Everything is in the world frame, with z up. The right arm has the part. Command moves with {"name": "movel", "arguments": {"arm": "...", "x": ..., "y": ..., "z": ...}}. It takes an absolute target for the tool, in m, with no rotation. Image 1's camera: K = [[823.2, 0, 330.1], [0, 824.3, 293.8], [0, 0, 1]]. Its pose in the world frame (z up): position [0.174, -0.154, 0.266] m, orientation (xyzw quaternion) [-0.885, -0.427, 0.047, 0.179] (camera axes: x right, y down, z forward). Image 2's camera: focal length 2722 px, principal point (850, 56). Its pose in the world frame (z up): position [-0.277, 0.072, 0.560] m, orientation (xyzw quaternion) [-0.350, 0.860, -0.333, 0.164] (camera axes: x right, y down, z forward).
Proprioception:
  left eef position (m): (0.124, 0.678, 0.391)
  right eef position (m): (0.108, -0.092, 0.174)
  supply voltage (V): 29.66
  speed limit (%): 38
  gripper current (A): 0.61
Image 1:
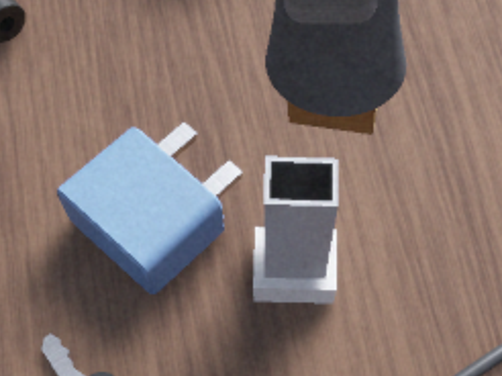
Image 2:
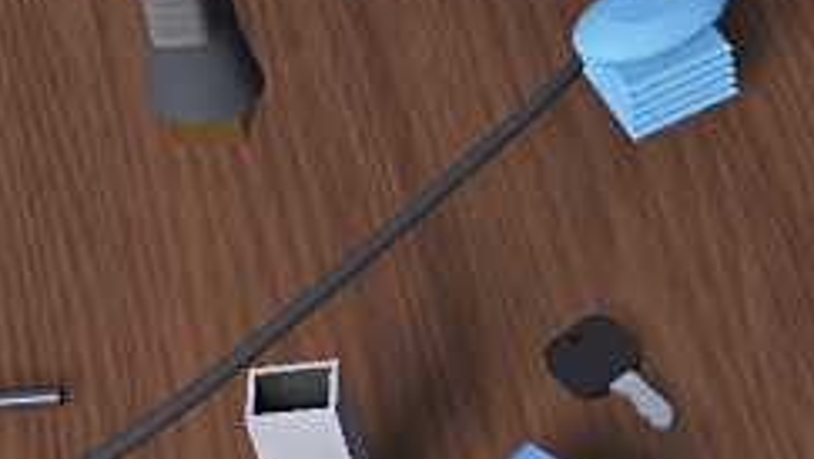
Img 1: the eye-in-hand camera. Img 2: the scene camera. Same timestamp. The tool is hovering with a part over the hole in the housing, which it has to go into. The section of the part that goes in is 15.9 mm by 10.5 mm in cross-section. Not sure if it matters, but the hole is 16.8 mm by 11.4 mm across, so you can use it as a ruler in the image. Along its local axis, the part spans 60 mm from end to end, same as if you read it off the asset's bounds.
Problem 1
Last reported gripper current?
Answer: 0.61 A
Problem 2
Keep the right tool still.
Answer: {"name": "movel", "arguments": {"arm": "right", "x": 0.108, "y": -0.092, "z": 0.174}}
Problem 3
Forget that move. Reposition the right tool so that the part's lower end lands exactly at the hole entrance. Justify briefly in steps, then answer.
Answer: Now at (0.108, -0.092, 0.174)
Move by (-0.019, 0.010, -0.067)
x: 0.108 - 0.019 = 0.089
y: -0.092 + 0.010 = -0.082
z: 0.174 - 0.067 = 0.107
Answer: {"name": "movel", "arguments": {"arm": "right", "x": 0.089, "y": -0.082, "z": 0.107}}
